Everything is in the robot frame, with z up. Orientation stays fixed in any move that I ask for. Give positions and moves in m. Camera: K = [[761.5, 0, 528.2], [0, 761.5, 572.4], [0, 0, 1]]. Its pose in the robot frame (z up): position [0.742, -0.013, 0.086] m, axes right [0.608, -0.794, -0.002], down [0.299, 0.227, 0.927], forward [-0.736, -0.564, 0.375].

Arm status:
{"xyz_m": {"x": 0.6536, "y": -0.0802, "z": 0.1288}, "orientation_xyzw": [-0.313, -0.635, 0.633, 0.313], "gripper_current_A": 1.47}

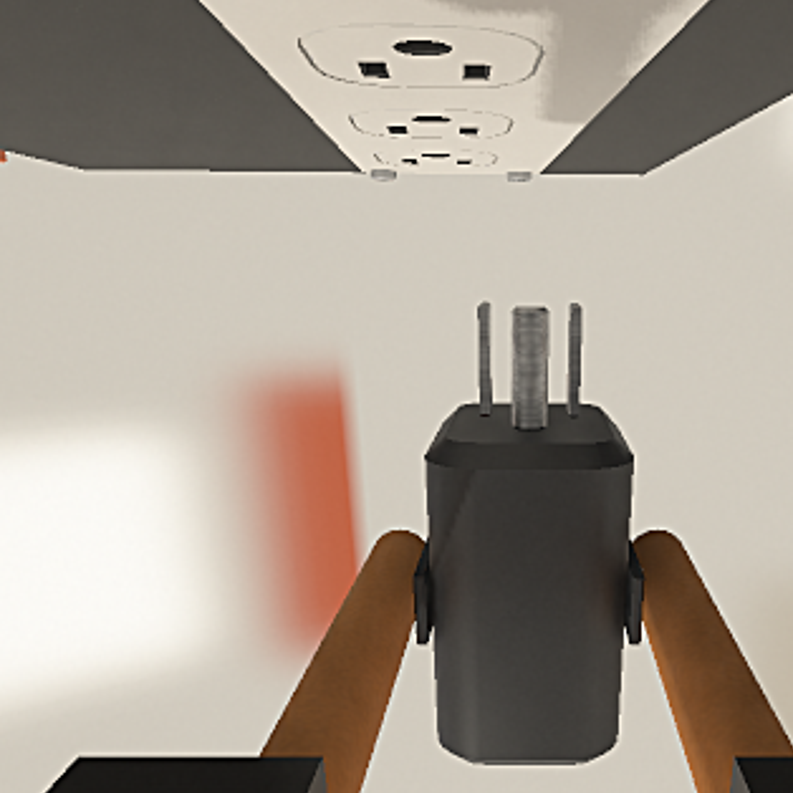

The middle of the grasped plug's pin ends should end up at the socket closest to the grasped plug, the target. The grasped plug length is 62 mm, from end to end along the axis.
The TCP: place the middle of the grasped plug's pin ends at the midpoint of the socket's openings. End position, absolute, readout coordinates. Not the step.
{"x": 0.6462, "y": -0.0699, "z": 0.1014}
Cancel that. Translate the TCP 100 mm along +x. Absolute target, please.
{"x": 0.7536, "y": -0.0802, "z": 0.1288}
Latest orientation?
[-0.313, -0.635, 0.633, 0.313]
